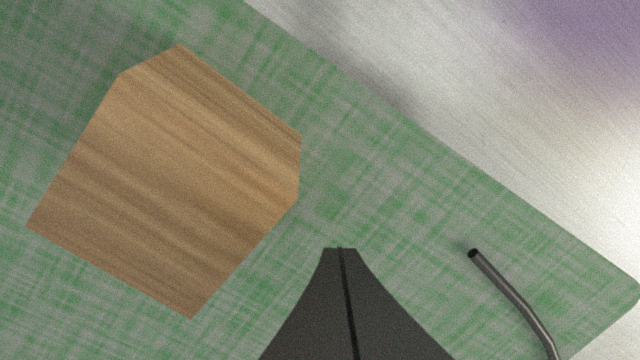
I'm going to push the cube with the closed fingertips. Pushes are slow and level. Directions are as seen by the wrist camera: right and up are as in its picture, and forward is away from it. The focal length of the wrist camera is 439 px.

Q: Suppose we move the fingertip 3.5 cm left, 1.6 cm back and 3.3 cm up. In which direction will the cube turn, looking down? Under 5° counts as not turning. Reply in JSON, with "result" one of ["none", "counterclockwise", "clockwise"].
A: {"result": "counterclockwise"}

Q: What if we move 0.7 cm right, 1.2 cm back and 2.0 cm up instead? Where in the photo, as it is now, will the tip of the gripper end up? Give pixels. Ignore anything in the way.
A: (365, 200)

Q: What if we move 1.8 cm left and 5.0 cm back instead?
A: (262, 301)

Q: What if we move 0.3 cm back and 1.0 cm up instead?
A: (339, 228)
